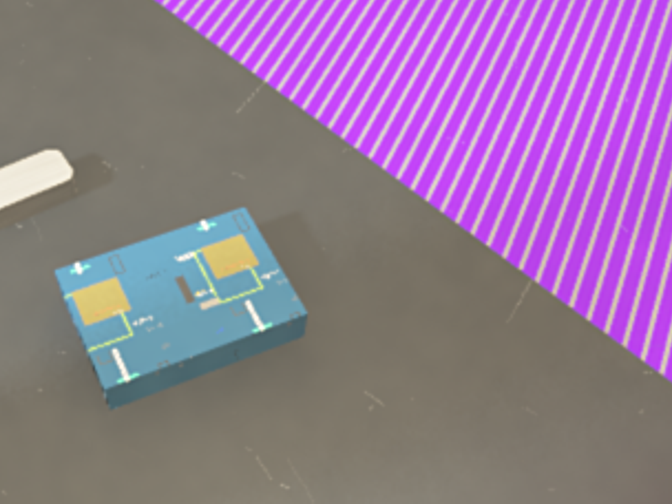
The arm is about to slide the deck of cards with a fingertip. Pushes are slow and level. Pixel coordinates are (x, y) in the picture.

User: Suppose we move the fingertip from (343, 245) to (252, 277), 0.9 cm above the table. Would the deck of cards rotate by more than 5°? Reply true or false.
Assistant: false
